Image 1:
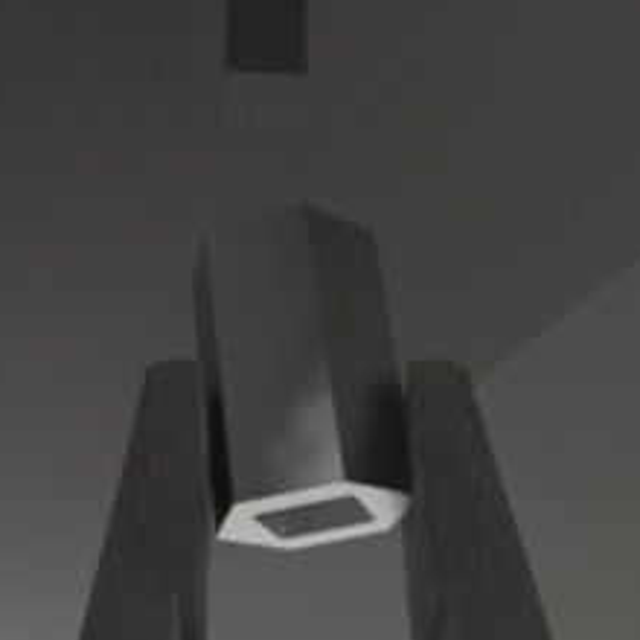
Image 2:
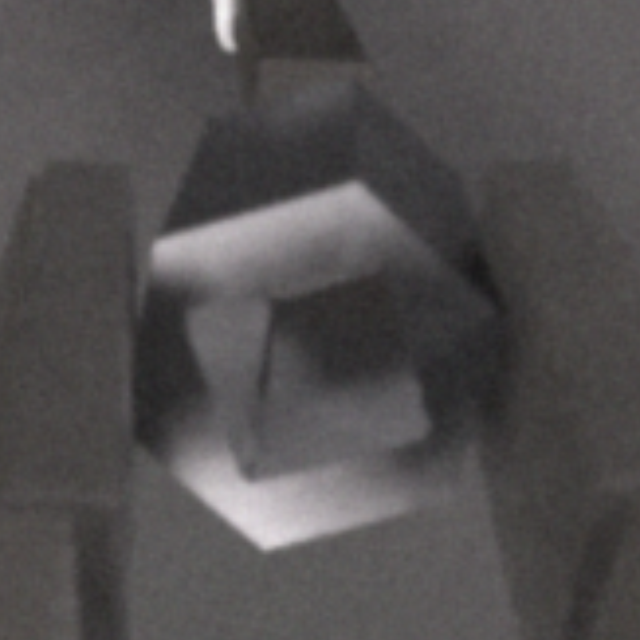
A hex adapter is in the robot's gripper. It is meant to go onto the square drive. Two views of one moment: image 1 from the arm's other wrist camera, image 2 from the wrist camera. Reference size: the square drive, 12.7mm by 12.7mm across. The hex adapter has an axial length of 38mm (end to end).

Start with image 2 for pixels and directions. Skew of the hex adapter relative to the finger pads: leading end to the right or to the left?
right

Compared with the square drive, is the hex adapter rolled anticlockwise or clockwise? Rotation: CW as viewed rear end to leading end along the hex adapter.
anticlockwise

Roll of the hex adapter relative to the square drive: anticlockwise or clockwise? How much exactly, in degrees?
anticlockwise, 22°

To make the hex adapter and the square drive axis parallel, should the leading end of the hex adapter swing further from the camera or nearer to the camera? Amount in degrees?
nearer, 7°

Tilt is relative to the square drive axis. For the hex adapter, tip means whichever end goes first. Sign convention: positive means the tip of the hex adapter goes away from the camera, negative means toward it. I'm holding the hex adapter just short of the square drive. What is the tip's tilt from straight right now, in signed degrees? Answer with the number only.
7

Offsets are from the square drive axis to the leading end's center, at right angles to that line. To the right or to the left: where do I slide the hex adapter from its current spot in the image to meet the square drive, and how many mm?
To the right, 2.3 mm

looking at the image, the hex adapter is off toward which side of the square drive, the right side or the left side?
the left side

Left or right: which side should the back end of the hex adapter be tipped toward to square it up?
Right
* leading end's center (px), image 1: [280, 254]
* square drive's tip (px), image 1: [264, 102]
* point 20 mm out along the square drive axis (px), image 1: [263, 203]
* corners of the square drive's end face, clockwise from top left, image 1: [223, 71], [309, 75], [302, 131], [221, 128]
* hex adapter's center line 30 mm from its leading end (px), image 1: [308, 459]
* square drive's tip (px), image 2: [313, 116]
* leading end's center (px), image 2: [318, 216]
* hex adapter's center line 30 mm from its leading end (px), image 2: [311, 333]
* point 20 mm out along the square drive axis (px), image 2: [333, 177]
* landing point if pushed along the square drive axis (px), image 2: [292, 120]
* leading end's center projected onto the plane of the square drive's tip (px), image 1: [279, 100]
